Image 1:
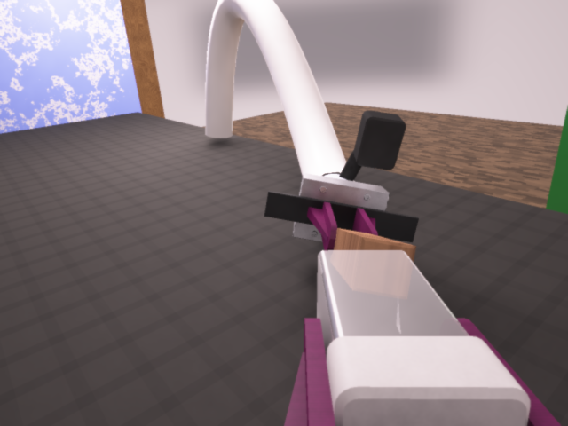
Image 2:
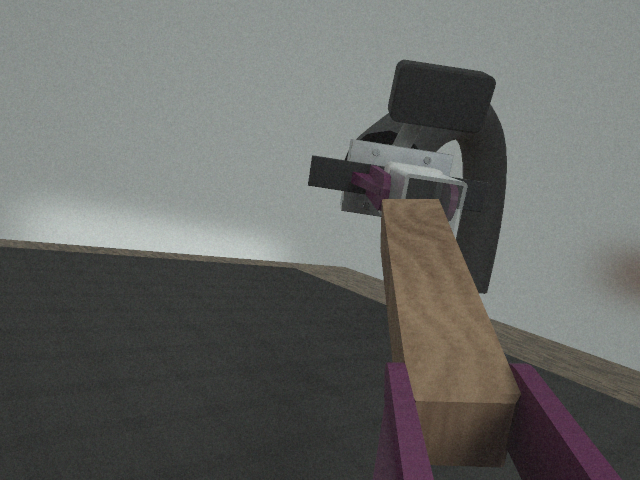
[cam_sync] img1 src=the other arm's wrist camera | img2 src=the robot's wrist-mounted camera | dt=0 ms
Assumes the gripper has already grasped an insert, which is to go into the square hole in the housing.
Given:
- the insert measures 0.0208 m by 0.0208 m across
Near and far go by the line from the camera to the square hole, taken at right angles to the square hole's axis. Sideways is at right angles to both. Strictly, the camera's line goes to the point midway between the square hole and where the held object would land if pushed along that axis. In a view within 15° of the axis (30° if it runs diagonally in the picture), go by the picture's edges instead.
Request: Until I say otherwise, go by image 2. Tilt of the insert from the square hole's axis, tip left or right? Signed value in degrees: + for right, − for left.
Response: +2

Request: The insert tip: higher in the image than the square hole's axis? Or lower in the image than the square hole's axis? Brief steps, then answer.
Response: Tip at (408, 222), square hole at (430, 208)
Gap along the axis ≈ 26.1 mm
Pushed straight in, it lands at (398, 211)
Its miss has a component of 3.2 px down in the image
Scale that way ≈ 2.26 px/mm
Offset = 3.2 / 2.26 = 1.4 mm
So: Lower

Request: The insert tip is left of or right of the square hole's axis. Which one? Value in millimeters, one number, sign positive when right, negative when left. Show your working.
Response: Tip at (408, 222), square hole at (430, 208)
Gap along the axis ≈ 26.1 mm
Pushed straight in, it lands at (398, 211)
Its miss has a component of 32.5 px left
Scale that way ≈ 2.3 px/mm
Offset = 32.5 / 2.3 = 14.1 mm
So: -14.1

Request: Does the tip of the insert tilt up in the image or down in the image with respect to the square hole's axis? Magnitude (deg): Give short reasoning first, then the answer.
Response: Tip at (408, 222)
50 mm back along its center line: (426, 299)
If it were straight, that would be at (438, 257)
The difference has a component of 44.2 px down in the image
At about 3.41 px/mm, that's 44.2 / 3.41 = 13.0 mm
Its rear end leans asin(13.0 / 50) = 15° that way, so its tip points up in the image
So: Up, 15°

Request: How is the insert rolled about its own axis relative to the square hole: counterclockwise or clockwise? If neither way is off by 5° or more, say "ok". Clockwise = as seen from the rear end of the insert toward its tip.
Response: Counterclockwise

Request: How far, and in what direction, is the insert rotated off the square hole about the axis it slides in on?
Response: 10 degrees counterclockwise
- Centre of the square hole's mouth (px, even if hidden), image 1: (360, 291)
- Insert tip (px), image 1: (385, 268)
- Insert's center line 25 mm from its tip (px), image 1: (372, 260)
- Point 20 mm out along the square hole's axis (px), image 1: (351, 266)
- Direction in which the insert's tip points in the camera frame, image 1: [-0.02, 0.00, -1.00]
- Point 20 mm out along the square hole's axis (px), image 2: (441, 216)
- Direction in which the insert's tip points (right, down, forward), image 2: [0.06, -0.47, 0.88]
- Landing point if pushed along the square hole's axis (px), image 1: (403, 301)
